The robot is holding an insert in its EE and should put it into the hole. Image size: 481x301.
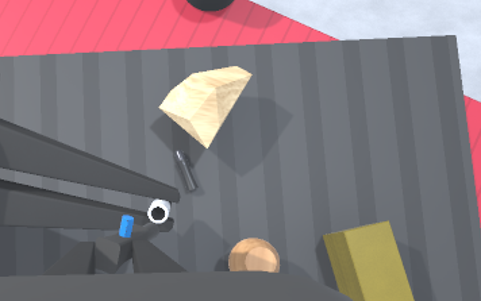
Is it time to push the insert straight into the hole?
No. Swing the insert's tail end 19° right, pivoting on its tip. Then slide it straight in.

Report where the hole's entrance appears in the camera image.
[158, 213]

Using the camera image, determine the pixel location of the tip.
[152, 229]

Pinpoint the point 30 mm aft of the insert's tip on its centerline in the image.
[115, 250]

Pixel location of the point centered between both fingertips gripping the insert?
[113, 251]

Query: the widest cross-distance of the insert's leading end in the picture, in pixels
16 px

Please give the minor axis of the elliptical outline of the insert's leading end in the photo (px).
14 px

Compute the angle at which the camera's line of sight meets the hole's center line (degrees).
13°

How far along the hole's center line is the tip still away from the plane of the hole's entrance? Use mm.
Unclear from nearly end-on: probably 20 to 43 mm. A look from the side would settle it.

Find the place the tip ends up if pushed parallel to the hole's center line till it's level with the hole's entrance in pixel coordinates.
[158, 213]

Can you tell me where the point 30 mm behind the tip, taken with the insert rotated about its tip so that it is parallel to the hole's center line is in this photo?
[144, 252]
